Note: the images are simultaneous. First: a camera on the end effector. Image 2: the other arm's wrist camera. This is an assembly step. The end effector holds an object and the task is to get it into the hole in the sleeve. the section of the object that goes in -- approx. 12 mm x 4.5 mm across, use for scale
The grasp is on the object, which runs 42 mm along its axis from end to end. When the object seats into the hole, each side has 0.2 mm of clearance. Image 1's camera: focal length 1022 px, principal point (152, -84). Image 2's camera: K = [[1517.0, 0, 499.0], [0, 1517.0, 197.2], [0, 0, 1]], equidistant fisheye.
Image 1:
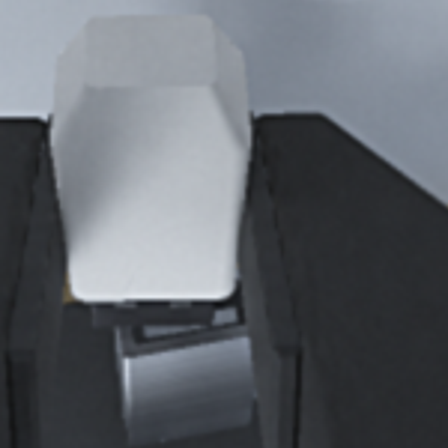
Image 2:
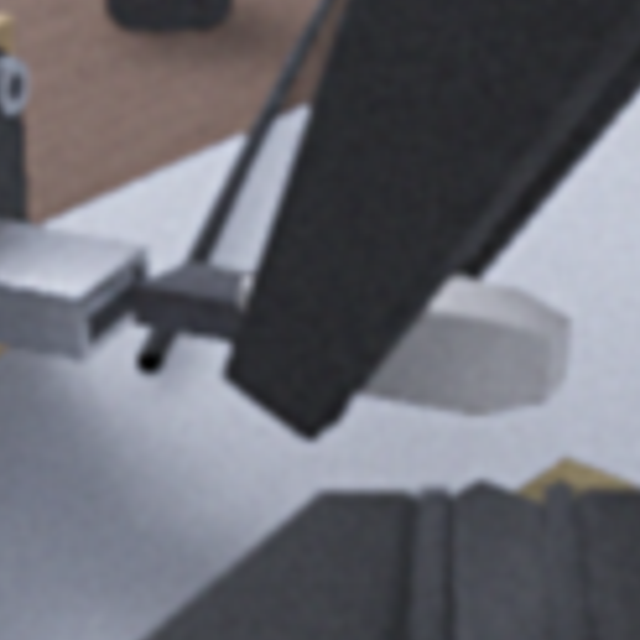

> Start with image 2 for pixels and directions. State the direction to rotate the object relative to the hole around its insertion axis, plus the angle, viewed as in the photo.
counterclockwise, 9.7°
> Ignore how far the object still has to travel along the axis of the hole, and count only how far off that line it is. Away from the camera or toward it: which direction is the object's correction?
Toward the camera.
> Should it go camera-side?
Yes.
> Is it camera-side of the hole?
No.
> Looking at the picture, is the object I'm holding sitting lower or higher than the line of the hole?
higher
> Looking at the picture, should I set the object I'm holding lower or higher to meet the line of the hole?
lower
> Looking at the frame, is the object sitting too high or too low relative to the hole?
Too high
